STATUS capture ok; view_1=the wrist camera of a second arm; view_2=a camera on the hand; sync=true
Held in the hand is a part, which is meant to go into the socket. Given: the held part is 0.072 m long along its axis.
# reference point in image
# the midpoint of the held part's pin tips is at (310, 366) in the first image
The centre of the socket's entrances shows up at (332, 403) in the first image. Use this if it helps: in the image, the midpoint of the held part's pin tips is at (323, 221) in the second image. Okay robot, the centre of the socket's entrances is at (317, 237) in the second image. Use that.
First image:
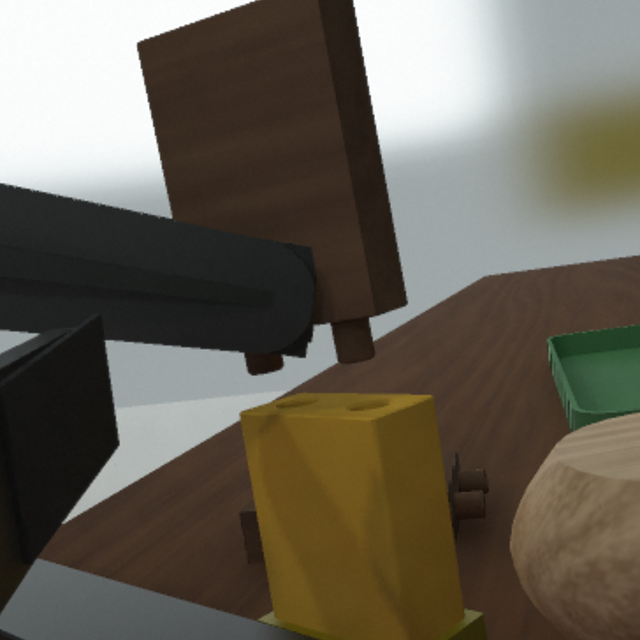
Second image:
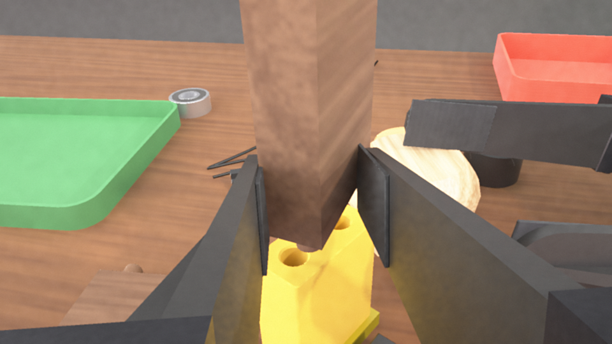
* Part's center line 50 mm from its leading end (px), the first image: (264, 128)
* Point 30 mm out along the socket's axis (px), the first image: (310, 265)
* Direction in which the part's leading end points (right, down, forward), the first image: [0.18, 0.98, 0.12]
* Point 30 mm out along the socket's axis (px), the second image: (315, 158)
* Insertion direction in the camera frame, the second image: [0.03, 0.85, 0.53]
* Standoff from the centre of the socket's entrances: 9.0 mm
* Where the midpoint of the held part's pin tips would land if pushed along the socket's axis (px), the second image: (323, 243)
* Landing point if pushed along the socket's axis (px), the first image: (317, 407)

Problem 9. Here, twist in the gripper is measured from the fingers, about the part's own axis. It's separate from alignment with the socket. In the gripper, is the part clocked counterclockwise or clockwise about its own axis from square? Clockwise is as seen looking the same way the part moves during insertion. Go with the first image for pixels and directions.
Clockwise

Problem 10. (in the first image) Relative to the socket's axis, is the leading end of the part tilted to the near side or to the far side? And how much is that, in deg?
Near side, 1°

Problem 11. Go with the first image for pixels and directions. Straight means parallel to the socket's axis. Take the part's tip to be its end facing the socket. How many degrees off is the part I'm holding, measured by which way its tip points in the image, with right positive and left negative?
2°

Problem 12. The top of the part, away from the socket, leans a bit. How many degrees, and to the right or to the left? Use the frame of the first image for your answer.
2° to the left

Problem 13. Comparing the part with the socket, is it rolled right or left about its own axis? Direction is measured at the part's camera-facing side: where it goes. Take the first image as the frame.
Right

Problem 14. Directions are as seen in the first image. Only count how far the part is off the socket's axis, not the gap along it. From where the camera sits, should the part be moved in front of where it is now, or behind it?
behind

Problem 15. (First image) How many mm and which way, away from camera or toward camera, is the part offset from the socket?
1.7 mm toward the camera.
